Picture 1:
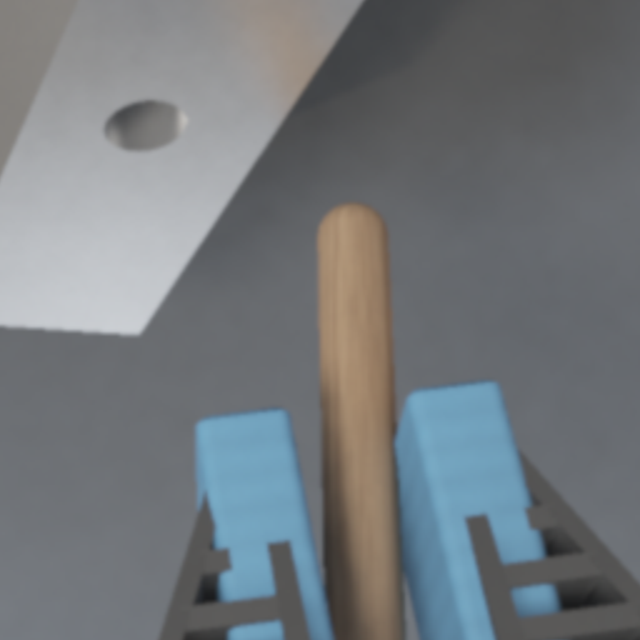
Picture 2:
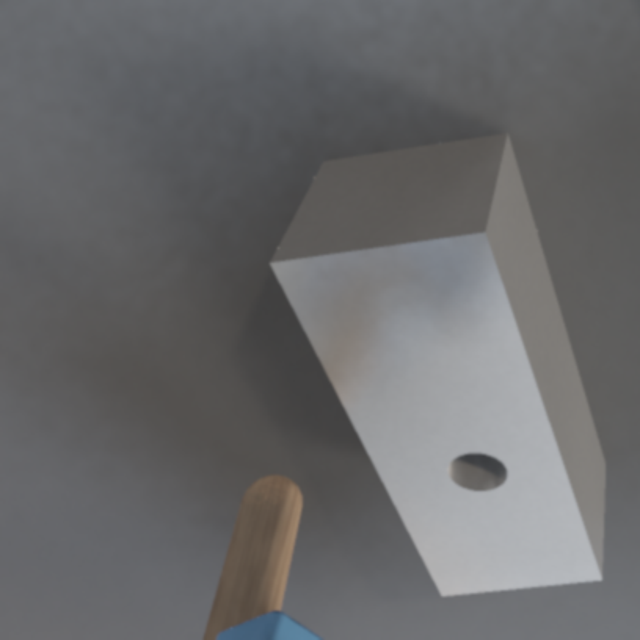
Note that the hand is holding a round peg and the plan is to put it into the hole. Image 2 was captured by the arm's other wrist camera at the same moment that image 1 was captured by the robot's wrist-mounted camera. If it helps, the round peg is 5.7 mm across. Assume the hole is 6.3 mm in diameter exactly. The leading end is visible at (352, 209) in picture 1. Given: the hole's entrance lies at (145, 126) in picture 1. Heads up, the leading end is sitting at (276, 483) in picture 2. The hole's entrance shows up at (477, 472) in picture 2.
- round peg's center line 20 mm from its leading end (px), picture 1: (358, 427)
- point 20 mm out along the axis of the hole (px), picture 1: (181, 358)
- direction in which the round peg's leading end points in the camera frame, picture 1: [0.04, -0.88, 0.48]
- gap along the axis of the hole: 2.2 mm
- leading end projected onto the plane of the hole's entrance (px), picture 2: (283, 465)
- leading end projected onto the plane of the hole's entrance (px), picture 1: (347, 187)
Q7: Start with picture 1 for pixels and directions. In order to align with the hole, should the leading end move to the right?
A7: no
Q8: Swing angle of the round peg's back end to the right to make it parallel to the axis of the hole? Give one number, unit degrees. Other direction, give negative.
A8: 10
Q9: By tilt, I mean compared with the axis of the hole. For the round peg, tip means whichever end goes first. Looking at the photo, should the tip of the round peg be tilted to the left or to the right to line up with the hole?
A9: To the left.
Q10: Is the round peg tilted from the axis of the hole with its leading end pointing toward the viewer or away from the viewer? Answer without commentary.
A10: away
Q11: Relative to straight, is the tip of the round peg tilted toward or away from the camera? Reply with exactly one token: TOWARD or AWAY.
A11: AWAY
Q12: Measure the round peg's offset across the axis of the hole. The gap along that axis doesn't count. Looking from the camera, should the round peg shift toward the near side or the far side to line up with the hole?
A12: Near side
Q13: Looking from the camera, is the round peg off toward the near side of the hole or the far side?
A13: Far side
